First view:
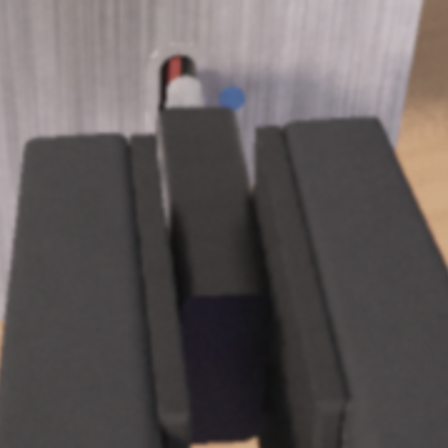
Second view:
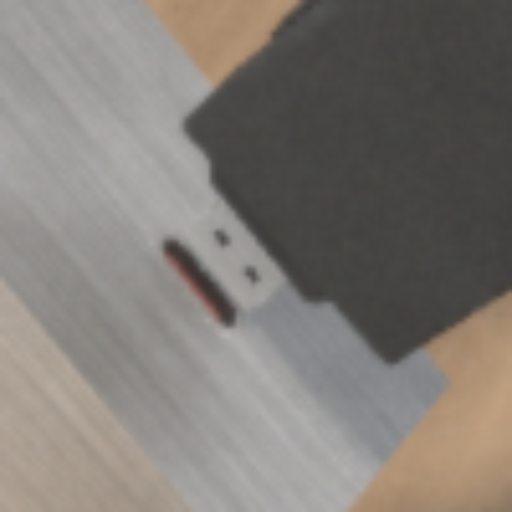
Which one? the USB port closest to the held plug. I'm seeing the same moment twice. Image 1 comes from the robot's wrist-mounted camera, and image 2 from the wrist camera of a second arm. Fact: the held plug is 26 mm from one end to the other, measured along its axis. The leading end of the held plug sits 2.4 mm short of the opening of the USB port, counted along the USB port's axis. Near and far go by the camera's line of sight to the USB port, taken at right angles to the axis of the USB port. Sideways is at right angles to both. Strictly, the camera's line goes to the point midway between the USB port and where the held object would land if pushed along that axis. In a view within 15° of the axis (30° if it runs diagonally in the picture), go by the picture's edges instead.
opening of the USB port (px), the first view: (176, 102)
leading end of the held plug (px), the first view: (182, 121)
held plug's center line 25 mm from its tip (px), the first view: (220, 366)
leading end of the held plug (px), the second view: (219, 267)
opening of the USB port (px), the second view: (199, 282)
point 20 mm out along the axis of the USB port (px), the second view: (372, 154)
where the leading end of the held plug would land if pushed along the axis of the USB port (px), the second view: (199, 282)
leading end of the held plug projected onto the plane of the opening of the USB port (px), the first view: (176, 102)

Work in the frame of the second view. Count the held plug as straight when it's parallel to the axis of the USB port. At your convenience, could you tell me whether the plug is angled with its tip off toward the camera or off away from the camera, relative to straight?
Away

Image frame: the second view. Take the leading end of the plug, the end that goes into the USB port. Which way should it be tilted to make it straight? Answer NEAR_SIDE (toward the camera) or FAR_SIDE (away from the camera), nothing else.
NEAR_SIDE

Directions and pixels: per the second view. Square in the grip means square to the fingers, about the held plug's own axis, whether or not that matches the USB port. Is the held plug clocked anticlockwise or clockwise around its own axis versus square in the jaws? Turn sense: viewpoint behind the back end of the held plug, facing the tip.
clockwise

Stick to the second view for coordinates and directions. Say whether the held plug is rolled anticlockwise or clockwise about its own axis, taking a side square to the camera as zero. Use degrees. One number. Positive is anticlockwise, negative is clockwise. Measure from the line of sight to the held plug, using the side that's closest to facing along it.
4.3
